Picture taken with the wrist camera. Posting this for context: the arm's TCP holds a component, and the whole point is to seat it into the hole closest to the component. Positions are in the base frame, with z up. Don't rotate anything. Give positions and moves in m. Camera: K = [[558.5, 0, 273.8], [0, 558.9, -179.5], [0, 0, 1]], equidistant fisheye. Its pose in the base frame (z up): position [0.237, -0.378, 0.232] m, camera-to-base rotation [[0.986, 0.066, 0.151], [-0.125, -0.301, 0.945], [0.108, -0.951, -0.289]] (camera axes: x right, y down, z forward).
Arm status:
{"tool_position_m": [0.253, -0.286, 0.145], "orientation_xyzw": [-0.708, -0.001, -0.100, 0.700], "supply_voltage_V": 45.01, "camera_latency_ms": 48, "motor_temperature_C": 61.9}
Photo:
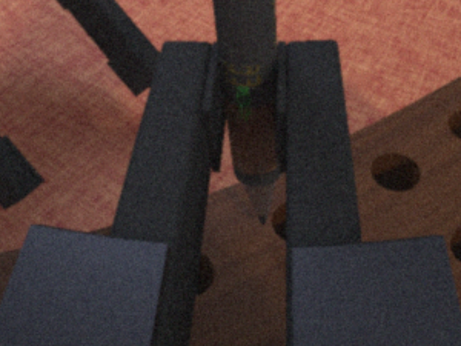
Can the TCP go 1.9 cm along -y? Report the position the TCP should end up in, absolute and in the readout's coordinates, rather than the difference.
[0.253, -0.305, 0.145]
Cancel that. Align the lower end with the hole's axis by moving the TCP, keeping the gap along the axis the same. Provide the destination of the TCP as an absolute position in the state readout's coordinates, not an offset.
[0.264, -0.284, 0.145]
